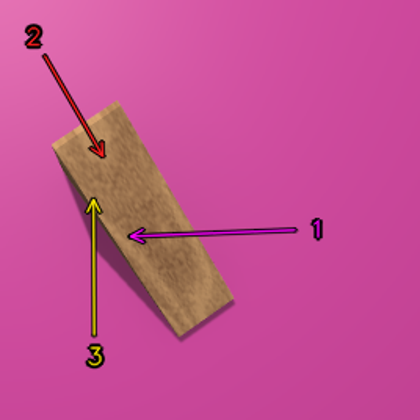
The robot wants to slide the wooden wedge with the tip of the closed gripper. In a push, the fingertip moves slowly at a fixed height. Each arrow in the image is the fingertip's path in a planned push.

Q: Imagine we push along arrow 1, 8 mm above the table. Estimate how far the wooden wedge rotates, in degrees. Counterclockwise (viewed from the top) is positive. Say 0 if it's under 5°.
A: -25
